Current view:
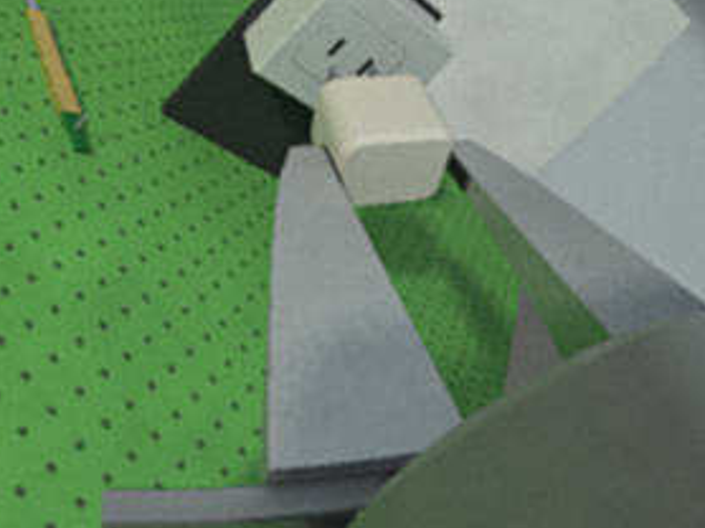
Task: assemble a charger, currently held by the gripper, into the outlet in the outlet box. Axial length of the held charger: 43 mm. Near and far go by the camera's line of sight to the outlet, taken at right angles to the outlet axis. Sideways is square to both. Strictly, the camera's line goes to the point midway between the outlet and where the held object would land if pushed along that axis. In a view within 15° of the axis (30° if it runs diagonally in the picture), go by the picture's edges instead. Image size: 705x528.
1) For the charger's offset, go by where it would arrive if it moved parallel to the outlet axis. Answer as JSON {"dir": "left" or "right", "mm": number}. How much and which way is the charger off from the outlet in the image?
{"dir": "left", "mm": 2.1}
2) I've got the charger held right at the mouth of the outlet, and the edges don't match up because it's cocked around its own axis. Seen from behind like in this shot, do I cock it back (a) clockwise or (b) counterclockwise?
a
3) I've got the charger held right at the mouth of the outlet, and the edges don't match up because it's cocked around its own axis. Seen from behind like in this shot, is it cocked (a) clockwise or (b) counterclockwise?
b
